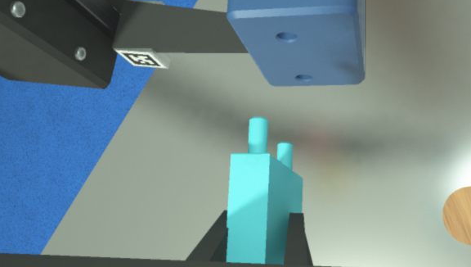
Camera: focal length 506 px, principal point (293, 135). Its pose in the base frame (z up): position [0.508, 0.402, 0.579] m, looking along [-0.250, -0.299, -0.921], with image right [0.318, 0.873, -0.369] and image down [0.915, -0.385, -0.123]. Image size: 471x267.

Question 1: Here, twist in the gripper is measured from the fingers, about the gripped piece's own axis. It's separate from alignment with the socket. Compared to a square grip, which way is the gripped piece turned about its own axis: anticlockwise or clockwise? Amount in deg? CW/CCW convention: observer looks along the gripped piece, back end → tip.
11° anticlockwise
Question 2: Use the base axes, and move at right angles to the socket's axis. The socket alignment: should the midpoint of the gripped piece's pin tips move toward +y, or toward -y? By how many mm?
3 mm +y
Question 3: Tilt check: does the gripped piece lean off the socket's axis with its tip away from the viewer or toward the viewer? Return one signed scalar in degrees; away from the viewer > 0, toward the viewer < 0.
-2
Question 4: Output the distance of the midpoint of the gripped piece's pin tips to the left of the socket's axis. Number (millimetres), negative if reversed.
+6
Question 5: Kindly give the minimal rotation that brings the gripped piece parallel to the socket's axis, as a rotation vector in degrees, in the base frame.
[-1, -2, 0]
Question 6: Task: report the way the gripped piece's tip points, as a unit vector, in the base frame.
[-0.94, 0.34, -0.09]
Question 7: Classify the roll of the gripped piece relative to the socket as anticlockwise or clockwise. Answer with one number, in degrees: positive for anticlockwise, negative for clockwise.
+2
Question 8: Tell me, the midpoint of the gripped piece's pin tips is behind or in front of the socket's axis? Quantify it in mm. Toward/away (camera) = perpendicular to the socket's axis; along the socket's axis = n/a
4 mm in front
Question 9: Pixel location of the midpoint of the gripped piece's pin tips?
(273, 132)
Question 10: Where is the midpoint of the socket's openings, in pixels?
(296, 59)
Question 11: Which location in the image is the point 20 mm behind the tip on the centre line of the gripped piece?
(270, 200)
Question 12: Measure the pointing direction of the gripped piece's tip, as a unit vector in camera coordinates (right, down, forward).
[0.03, -0.98, 0.21]
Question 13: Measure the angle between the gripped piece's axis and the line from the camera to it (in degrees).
77
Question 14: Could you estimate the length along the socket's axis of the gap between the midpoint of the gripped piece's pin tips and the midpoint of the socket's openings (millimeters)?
25
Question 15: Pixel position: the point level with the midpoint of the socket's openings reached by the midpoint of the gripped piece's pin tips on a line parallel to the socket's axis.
(277, 53)
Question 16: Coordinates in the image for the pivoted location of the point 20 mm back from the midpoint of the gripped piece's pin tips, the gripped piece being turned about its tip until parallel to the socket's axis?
(270, 200)
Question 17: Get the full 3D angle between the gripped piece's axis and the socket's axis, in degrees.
2
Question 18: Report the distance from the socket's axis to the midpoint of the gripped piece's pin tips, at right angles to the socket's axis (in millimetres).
7
